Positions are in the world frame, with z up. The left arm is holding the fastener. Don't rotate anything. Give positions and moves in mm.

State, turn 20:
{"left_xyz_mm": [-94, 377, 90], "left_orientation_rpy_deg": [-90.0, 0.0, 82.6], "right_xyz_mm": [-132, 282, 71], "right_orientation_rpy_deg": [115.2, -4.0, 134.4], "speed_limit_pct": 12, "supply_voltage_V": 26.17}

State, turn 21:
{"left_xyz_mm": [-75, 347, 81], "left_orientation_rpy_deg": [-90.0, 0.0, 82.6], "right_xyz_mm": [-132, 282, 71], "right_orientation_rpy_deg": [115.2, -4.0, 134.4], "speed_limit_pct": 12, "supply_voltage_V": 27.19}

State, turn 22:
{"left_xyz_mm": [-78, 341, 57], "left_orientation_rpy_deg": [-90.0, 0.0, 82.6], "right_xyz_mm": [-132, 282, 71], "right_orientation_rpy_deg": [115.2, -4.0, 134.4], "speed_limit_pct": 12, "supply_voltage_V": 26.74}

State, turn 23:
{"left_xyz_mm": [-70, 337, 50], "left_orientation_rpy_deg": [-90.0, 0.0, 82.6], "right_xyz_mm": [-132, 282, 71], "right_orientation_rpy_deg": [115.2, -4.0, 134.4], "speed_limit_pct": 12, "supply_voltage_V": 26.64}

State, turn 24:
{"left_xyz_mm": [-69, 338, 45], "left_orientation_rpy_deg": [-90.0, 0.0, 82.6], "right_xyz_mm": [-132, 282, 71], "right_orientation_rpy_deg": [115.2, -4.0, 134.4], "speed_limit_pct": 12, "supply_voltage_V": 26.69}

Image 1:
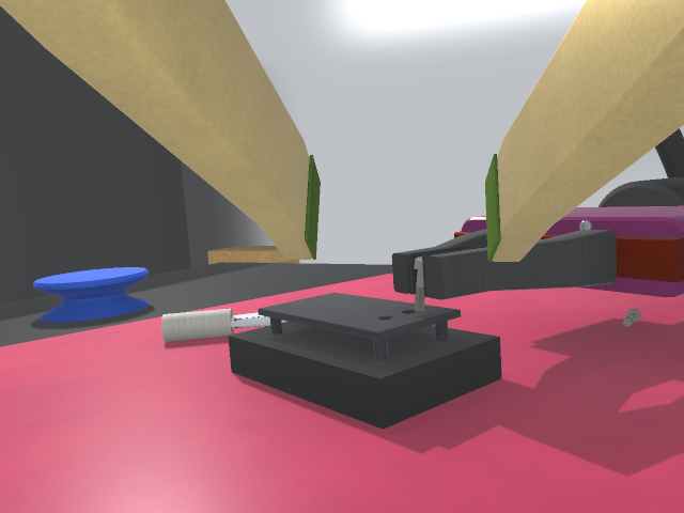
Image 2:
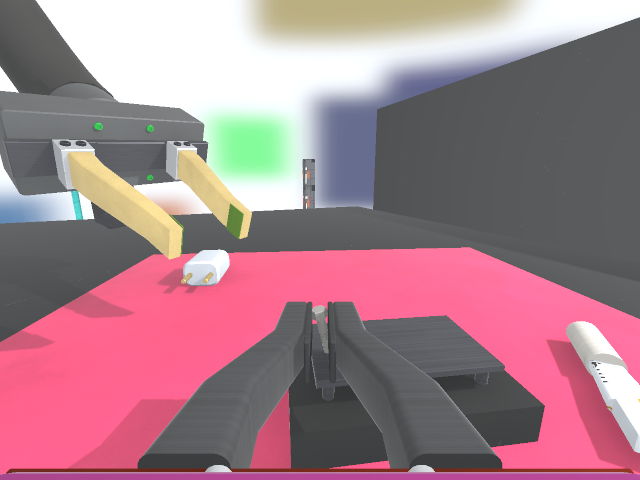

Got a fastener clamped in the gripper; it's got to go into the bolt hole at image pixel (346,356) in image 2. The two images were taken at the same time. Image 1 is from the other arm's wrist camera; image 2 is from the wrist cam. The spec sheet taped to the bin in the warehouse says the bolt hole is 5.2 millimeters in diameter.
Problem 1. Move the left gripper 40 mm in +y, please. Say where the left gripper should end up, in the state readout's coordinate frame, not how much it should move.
[-69, 378, 45]
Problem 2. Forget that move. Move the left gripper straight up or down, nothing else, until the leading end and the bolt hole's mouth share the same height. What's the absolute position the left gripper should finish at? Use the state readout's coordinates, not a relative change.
[-69, 338, 43]
